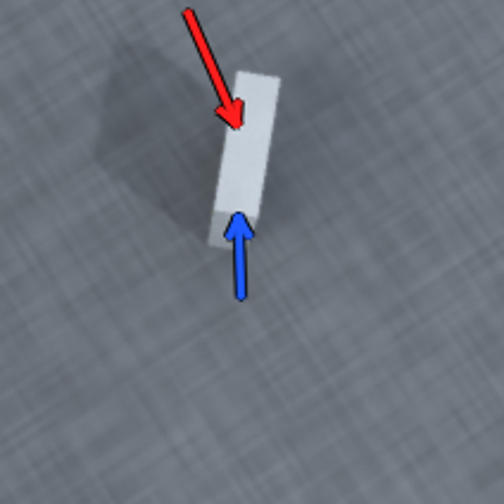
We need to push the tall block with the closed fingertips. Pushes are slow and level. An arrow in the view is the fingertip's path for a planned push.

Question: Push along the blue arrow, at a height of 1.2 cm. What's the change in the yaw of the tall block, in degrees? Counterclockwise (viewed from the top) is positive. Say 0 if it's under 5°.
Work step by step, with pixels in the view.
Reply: The push goes from [241, 296] to [238, 217].
In the view, it goes mostly up.
The center of mass is at [241, 167]. Projected to the push's height, it's at [237, 181].
The push's line passes through the center of mass.
Pushing up, through the center of mass, slides it with almost no turn.
Answer: 0
